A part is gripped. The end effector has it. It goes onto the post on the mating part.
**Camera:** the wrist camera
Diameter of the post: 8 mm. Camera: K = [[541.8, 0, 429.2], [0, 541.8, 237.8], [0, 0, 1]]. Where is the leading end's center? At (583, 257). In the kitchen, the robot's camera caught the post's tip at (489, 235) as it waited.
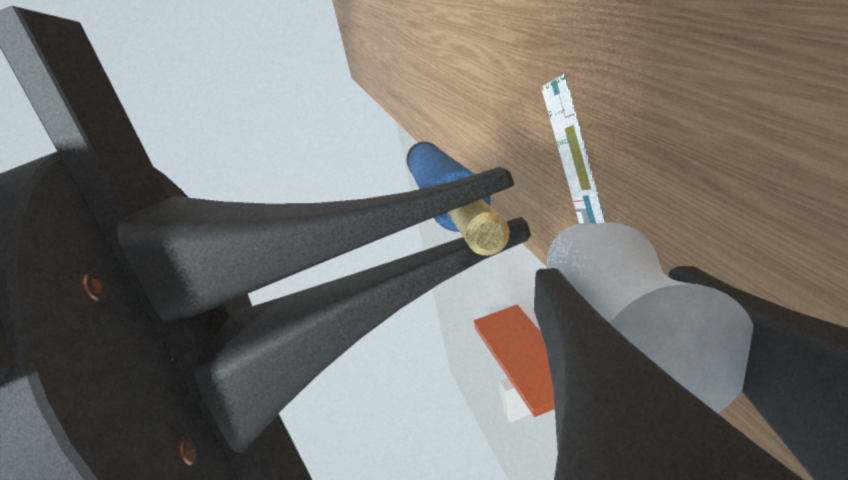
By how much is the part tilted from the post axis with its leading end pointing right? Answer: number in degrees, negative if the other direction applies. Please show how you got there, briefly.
Leading end at (583, 257)
30 mm back along its center line: (652, 334)
If it were straight, that would be at (670, 322)
The difference has a component of 16.7 px left
At about 7.63 px/mm, that's 16.7 / 7.63 = 2.2 mm
Its tail end leans asin(2.2 / 30) = 4° that way, so its leading end points right
Answer: +4
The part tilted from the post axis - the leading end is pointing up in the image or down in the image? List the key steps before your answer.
Leading end at (583, 257)
30 mm back along its center line: (652, 334)
If it were straight, that would be at (670, 322)
The difference has a component of 11.7 px down in the image
At about 7.47 px/mm, that's 11.7 / 7.47 = 1.6 mm
Its tail end leans asin(1.6 / 30) = 3° that way, so its leading end points up in the image
Answer: Up
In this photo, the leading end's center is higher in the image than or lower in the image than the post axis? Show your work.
Leading end at (583, 257), post at (489, 235)
Gap along the axis ≈ 2.3 mm
Pushed straight on, it lands at (578, 254)
Its miss has a component of 20.4 px down in the image
Scale that way ≈ 5.36 px/mm
Offset = 20.4 / 5.36 = 3.8 mm
Answer: Lower
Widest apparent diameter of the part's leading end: 74 px
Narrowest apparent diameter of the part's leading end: 67 px
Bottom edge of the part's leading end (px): (580, 291)
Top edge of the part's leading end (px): (586, 222)
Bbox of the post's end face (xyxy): [474, 221, 503, 249]
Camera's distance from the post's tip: 9.7 cm
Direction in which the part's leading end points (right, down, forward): [-0.02, -0.29, 0.96]
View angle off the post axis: 18°
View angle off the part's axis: 25°
